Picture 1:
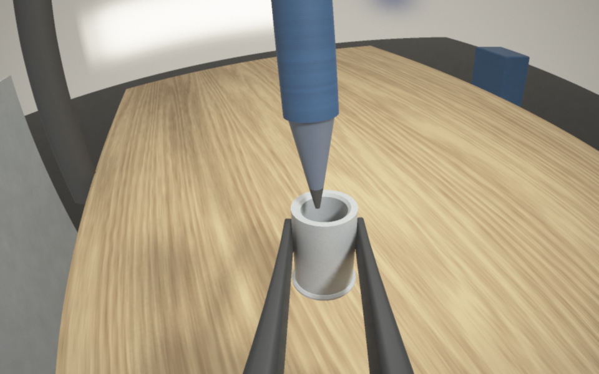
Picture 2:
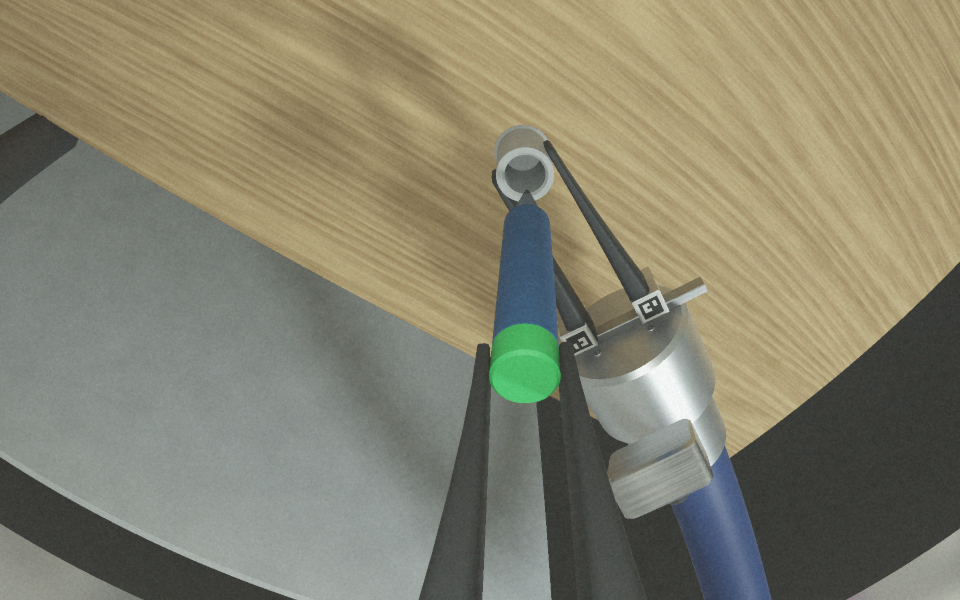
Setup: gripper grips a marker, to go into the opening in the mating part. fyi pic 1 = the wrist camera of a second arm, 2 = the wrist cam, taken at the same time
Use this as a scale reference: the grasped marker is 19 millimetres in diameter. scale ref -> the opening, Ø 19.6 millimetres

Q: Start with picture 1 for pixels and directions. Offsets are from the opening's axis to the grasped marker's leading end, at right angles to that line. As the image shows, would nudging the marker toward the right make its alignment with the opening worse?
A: No
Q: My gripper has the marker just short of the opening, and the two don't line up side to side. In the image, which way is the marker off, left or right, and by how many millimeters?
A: Left, 2.7 mm
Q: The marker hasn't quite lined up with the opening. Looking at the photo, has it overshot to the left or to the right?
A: It has overshot to the left.
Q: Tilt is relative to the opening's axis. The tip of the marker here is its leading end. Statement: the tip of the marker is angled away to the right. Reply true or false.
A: true
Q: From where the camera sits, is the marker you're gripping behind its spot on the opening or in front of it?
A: In front
